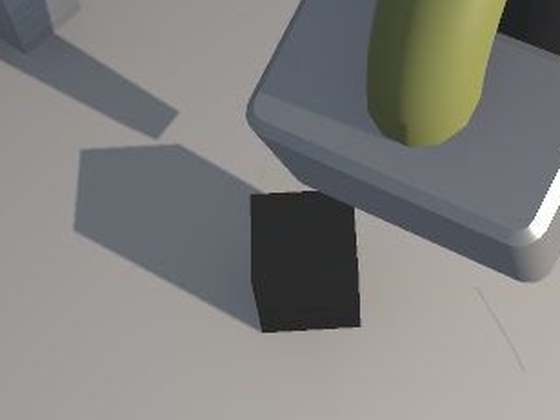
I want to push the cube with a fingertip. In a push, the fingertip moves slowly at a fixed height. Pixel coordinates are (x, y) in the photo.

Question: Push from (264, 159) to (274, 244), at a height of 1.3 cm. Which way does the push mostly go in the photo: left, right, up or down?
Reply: down

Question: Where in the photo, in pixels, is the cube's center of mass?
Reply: (306, 262)

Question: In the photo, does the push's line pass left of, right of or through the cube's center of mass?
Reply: Left of it

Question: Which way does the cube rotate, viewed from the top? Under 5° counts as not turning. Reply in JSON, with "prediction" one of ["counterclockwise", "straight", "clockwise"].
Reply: {"prediction": "counterclockwise"}
